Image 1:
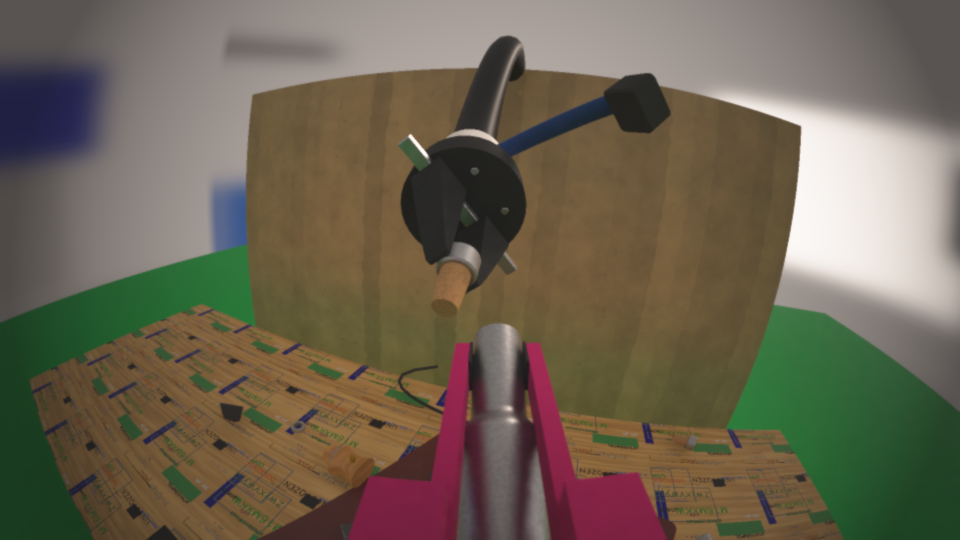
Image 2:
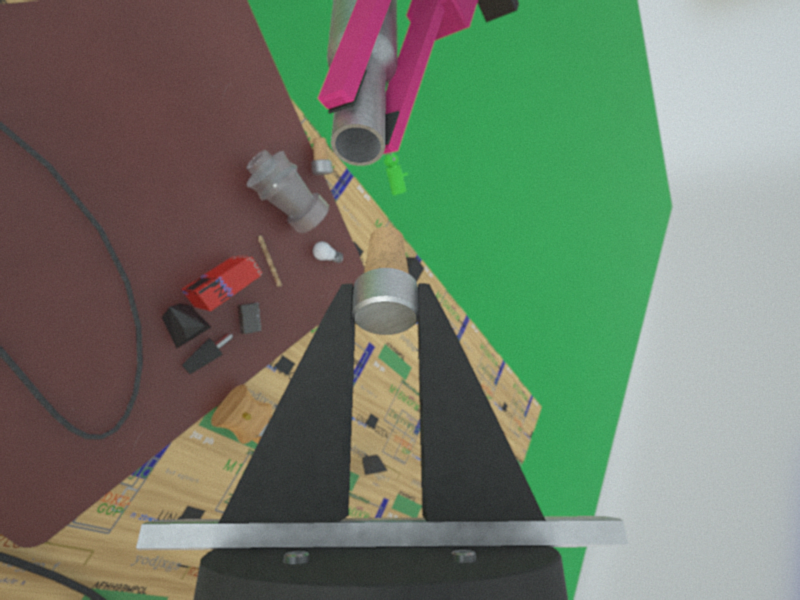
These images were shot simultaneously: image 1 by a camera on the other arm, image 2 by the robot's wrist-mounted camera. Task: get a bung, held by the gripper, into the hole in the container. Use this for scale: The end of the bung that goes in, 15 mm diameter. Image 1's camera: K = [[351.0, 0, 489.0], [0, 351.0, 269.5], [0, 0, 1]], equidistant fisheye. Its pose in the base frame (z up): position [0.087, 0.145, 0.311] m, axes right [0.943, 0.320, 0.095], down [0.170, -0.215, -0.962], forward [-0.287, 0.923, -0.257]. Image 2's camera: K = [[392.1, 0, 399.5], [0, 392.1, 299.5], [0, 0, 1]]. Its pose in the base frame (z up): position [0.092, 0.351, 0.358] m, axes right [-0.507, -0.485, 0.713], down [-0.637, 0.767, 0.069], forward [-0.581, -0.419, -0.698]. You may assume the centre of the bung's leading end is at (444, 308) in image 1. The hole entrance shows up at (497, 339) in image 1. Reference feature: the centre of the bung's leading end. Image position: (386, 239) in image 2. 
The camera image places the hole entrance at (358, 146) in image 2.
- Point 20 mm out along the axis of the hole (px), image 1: (496, 305)
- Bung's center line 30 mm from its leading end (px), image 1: (459, 263)
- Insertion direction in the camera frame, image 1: [0.00, 0.59, -0.80]
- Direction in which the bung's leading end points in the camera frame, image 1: [-0.16, 0.68, -0.72]
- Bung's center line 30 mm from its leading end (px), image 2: (385, 306)
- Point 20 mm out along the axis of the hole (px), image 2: (355, 192)
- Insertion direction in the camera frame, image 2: [-0.01, -0.90, 0.43]
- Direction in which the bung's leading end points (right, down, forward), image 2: [-0.01, -0.80, 0.60]
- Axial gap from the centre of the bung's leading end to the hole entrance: 23.1 mm
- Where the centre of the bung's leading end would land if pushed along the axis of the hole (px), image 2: (387, 189)
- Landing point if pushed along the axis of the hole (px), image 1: (438, 347)
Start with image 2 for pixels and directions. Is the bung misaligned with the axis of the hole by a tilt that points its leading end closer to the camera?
No
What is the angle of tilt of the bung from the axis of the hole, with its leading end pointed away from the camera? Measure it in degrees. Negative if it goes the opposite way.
11
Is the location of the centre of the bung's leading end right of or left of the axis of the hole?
Right
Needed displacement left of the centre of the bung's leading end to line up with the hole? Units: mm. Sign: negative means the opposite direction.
10.9
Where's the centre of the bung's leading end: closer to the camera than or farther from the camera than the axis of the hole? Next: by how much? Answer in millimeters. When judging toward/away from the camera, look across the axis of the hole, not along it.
Farther, 20.9 mm
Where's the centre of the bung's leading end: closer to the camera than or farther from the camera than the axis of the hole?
Farther
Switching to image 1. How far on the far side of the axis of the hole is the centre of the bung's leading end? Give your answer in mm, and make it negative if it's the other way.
6.6
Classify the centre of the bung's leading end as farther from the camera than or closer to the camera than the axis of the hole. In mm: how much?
Farther, 6.6 mm
